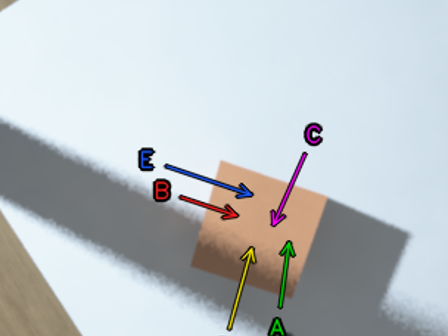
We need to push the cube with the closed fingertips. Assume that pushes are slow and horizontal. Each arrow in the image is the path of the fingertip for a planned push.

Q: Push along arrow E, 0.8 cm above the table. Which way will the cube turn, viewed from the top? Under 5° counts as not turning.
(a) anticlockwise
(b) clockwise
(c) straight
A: b
